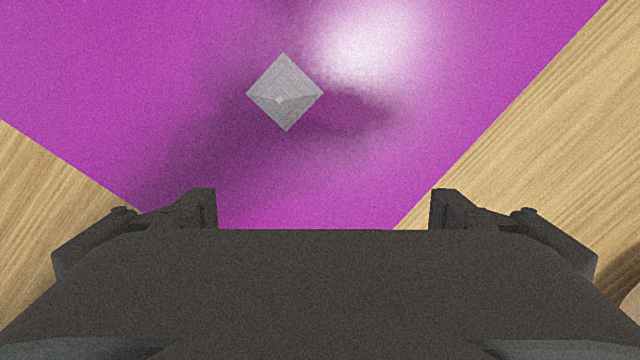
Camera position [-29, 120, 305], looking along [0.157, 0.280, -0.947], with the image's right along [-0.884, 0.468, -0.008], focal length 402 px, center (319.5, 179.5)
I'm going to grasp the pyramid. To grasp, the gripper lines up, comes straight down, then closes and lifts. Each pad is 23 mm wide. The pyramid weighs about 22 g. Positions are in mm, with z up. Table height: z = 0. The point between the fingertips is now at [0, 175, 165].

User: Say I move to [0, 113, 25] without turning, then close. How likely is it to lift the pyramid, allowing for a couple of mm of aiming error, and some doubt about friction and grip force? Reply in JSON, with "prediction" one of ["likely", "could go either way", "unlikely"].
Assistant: {"prediction": "unlikely"}

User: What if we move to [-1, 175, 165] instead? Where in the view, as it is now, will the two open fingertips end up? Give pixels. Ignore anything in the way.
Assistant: [219, 215] and [429, 215]

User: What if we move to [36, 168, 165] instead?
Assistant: [131, 241] and [336, 242]
